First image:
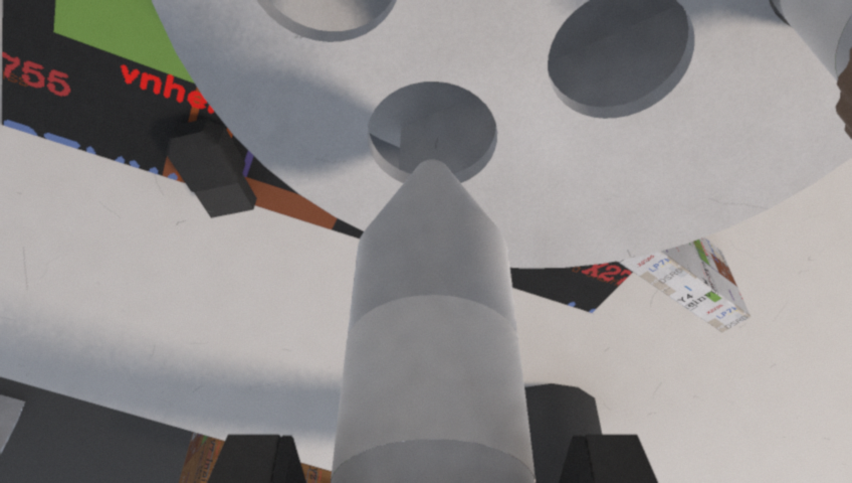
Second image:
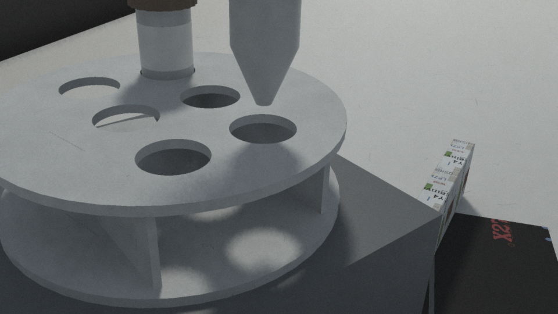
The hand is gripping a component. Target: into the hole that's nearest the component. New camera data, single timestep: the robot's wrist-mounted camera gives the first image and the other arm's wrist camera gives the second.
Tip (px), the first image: [432, 172]
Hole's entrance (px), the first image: [432, 138]
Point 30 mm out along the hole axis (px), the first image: [432, 250]
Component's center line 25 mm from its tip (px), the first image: [432, 274]
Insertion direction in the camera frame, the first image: [0.00, -0.70, 0.72]
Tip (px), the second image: [263, 102]
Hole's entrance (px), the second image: [263, 128]
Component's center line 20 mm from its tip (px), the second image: [264, 49]
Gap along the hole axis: 10.1 mm
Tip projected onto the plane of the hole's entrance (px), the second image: [263, 128]
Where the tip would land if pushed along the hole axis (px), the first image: [432, 139]
